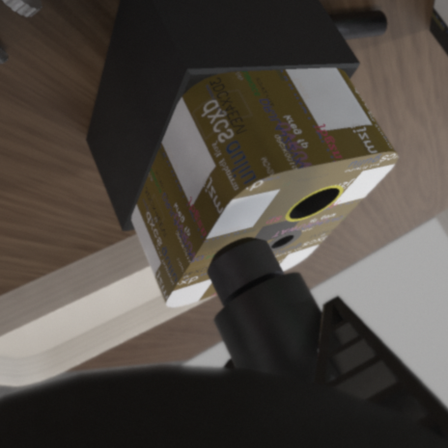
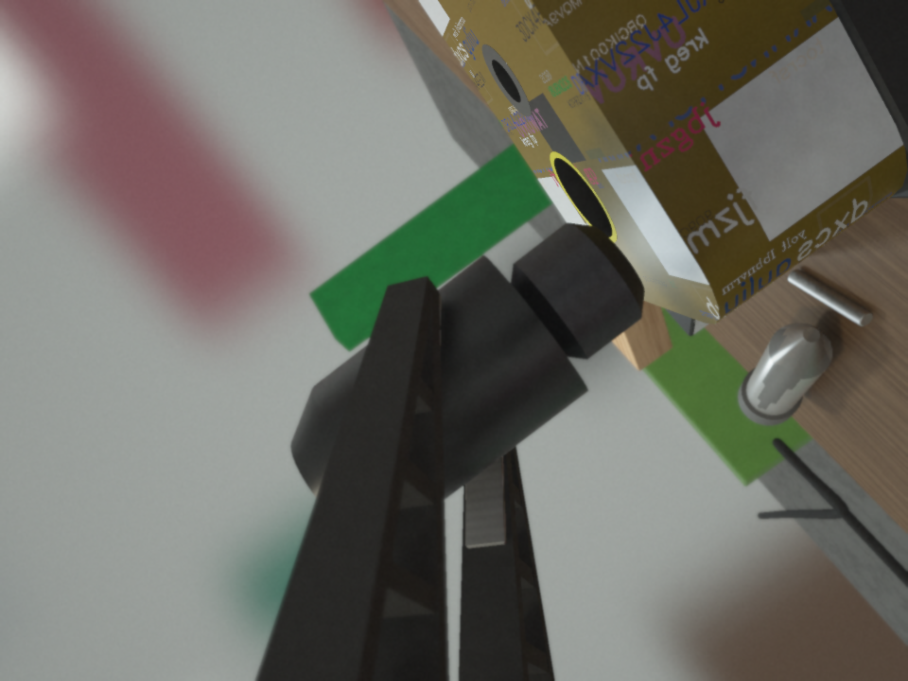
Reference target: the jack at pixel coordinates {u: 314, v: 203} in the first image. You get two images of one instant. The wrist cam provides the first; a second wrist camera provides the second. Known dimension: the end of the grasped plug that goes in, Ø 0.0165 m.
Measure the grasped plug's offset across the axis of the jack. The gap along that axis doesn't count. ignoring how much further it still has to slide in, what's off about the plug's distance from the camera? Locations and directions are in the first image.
it's too close
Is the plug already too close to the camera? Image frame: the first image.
Yes
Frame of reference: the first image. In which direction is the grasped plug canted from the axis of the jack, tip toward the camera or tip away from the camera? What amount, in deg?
1° away
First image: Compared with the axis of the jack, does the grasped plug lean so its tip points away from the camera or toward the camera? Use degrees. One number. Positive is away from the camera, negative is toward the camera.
1
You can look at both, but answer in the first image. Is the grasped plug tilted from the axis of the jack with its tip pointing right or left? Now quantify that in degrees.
2° left
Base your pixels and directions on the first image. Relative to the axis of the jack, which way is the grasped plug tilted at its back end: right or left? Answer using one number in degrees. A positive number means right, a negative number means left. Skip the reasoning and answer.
2
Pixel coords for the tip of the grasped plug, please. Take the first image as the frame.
(233, 249)
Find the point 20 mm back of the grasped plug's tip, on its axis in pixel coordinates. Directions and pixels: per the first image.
(270, 320)
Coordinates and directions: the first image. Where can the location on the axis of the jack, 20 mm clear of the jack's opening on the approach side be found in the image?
(346, 260)
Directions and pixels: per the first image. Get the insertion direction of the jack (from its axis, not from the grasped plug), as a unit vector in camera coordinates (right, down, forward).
[-0.47, -0.82, 0.33]
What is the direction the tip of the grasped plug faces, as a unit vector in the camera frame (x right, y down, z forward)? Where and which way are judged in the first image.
[-0.50, -0.80, 0.34]
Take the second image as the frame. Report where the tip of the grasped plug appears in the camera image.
(617, 260)
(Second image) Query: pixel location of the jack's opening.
(582, 197)
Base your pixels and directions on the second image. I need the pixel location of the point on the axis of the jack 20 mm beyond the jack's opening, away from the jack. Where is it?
(492, 263)
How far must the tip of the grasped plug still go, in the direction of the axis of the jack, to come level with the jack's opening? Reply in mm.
9 mm
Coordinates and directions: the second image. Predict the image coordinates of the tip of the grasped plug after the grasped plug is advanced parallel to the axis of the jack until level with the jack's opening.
(668, 222)
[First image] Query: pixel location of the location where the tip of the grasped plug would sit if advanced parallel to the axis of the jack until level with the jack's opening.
(220, 221)
